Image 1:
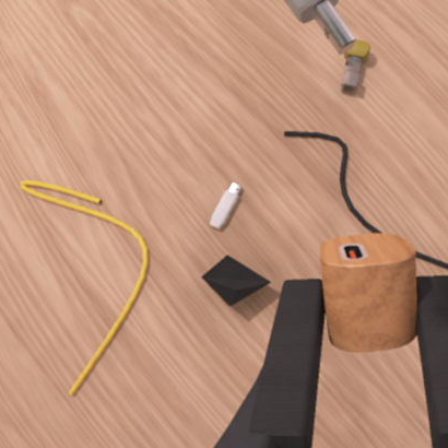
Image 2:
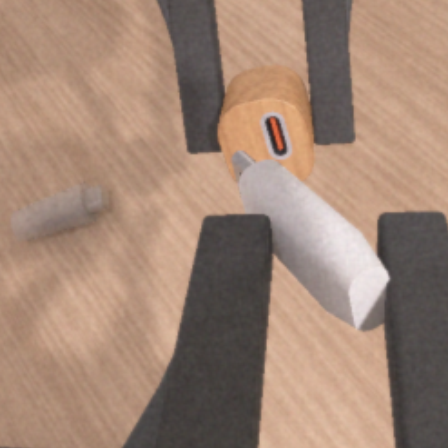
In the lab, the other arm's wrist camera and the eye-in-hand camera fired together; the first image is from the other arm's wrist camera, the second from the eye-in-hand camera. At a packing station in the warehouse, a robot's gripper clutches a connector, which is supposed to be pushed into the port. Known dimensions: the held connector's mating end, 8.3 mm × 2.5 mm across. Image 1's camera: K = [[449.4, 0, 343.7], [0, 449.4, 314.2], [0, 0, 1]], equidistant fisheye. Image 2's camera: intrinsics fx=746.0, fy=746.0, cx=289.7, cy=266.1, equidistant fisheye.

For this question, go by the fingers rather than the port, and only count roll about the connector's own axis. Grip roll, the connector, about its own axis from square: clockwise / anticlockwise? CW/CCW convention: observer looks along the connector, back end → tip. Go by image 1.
Anticlockwise

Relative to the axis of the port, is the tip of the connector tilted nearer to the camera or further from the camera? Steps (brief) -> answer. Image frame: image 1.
If it were straight, the connector would be seen about 99° from end-on
It's seen about 95° from end-on
Its back end leans 99 - 95 = 4° nearer to the camera, so its tip points further from the camera
So: Further

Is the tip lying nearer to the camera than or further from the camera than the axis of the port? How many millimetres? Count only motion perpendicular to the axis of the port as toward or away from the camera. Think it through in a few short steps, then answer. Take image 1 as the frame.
Image 1: tip at (347, 48), port at (353, 251)
Image 2: tip at (243, 176), port at (276, 136)
Let g be the gap along the axis, d the offset away from image 1's camera, and s the offset to the right in image 1
s ≈ 1.6 mm
In image 1 it looks 28.4 mm out along the axis: 0.96 g + 0.29 d = 28.4
In image 2 it looks 5.9 mm out along the axis: 0.48 g + 0.86 d + 0.19 s = 5.9
Solving: g = 33.2 mm, d = -12.0 mm
So: Nearer, 12.0 mm

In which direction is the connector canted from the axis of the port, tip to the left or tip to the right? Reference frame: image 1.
Right

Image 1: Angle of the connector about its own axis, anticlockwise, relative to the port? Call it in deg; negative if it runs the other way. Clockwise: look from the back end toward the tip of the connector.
-3

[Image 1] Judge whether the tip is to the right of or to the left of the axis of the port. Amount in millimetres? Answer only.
Right, 1.6 mm

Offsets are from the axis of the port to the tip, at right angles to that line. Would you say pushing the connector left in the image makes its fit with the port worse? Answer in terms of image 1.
No

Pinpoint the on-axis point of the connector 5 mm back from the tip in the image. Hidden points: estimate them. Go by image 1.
(328, 19)

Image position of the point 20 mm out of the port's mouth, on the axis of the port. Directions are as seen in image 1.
(344, 137)

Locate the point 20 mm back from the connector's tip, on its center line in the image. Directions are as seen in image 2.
(309, 239)

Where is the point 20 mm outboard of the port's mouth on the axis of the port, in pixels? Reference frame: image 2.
(271, 194)

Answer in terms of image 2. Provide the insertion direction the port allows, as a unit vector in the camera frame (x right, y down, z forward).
[0.02, -0.62, 0.78]

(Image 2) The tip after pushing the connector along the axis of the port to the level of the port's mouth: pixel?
(257, 78)

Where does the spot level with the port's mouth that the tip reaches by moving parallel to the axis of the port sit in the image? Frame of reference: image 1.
(364, 273)

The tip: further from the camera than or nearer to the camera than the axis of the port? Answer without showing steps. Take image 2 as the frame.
Nearer

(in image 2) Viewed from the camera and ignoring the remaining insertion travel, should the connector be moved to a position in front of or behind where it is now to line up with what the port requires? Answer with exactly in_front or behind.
behind
